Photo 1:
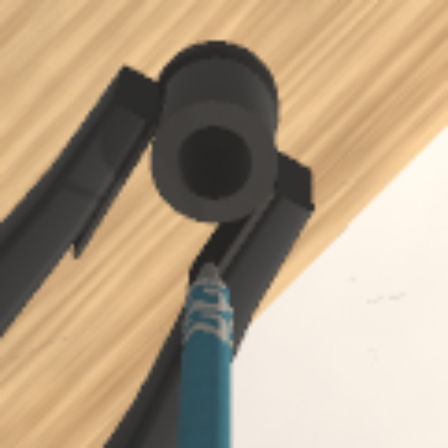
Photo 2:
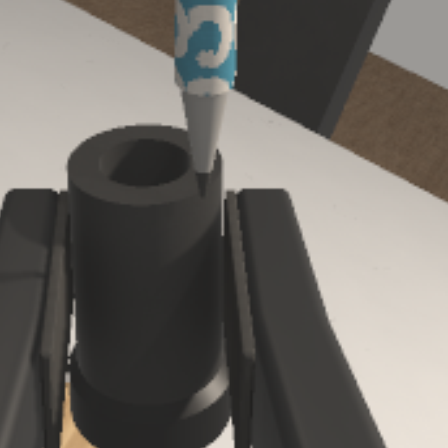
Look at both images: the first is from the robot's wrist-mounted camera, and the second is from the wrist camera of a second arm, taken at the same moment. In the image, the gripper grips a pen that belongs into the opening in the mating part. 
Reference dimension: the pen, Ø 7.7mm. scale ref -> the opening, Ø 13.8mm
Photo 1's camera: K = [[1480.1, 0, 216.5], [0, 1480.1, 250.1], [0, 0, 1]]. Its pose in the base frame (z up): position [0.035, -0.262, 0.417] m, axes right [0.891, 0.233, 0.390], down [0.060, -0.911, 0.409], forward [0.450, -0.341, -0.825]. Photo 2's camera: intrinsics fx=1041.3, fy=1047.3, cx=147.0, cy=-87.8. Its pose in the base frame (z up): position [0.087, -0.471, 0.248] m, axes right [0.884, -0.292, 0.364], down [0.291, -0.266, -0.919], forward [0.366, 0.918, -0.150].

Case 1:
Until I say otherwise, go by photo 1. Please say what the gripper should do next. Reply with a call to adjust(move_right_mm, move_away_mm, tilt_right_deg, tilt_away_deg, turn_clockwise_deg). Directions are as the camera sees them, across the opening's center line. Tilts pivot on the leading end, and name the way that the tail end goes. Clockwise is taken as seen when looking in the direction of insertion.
adjust(0.5, -17.3, 0, -2, 0)
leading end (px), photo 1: (208, 259)
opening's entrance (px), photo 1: (214, 163)
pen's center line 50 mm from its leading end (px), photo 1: (205, 389)
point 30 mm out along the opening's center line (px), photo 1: (212, 217)
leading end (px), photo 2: (203, 196)
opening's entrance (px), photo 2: (144, 161)
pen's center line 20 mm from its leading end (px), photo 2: (205, 61)
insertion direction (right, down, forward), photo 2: [0.03, 0.96, 0.29]
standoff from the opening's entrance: 3.5 mm
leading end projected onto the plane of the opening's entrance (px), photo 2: (203, 219)
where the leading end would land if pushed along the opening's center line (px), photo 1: (209, 252)
